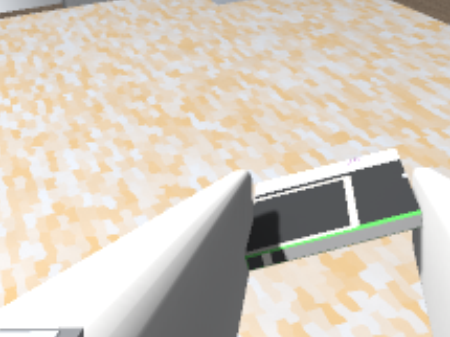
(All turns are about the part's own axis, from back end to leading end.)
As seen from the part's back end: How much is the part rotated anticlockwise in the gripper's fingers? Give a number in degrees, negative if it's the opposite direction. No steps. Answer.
13
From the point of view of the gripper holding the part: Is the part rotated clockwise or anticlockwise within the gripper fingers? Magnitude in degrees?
13° anticlockwise
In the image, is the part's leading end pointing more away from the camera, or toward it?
Away
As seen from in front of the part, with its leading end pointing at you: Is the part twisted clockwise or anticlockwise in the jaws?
Clockwise
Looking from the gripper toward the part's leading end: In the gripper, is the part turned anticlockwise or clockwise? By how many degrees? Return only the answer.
13° anticlockwise
